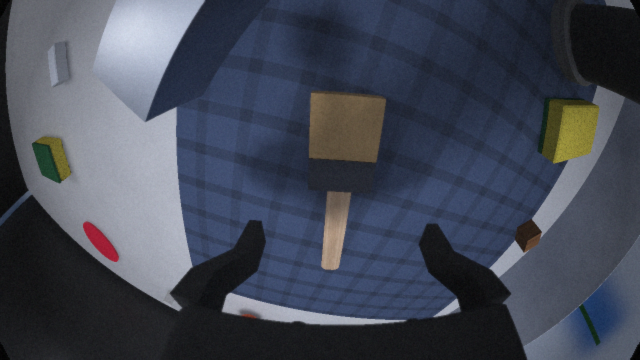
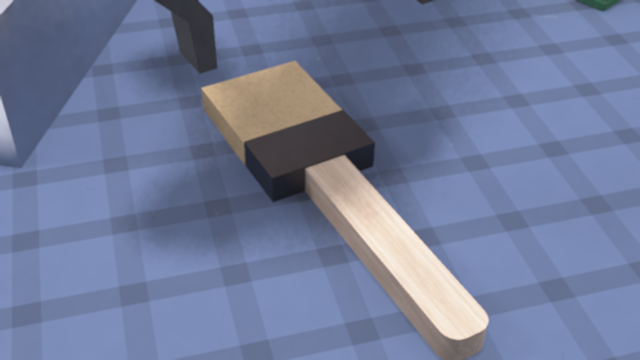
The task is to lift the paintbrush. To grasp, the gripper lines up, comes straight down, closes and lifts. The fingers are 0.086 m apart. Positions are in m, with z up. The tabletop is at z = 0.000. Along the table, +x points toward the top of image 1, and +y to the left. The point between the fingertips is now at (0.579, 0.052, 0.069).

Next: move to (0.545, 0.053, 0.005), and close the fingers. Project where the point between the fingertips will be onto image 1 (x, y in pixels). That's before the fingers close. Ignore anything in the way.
(337, 209)

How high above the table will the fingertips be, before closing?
0.005 m

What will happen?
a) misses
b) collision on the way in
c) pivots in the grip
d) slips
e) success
e

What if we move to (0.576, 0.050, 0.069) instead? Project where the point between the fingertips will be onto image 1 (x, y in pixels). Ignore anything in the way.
(350, 239)

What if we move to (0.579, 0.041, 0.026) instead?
(358, 189)

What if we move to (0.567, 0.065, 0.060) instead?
(320, 237)

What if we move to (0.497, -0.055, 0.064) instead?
(456, 290)
